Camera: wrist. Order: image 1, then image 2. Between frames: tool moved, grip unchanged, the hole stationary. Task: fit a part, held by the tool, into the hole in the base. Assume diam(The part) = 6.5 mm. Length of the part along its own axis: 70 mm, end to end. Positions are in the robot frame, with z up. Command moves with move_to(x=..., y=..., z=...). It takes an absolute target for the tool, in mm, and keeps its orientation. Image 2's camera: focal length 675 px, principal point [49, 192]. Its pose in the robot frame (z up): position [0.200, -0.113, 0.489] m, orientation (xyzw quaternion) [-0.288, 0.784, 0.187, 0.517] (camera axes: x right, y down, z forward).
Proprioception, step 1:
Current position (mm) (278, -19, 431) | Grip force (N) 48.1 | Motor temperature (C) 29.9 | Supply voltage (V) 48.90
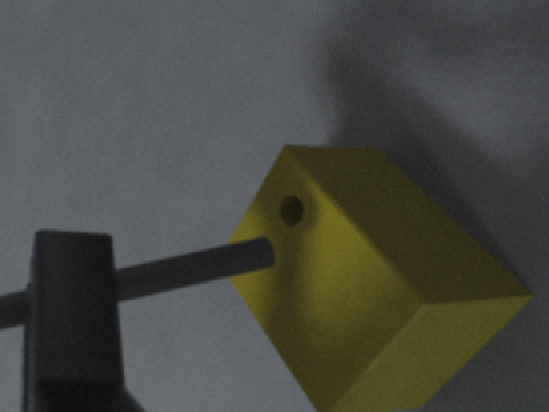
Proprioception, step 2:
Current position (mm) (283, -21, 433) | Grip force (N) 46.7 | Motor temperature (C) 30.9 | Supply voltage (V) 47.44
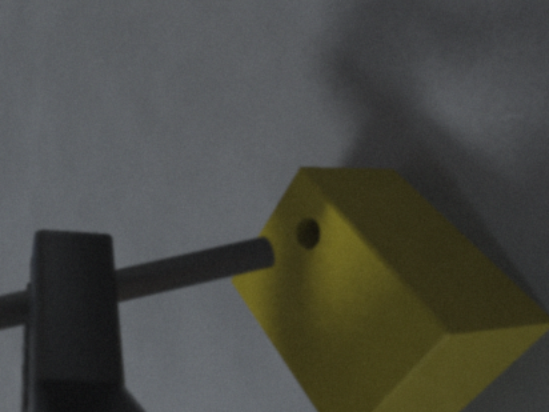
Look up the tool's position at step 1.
(278, -19, 431)
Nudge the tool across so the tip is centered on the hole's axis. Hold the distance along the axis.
move_to(x=287, y=-22, z=433)
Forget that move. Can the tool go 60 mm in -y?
move_to(x=283, y=-81, z=433)
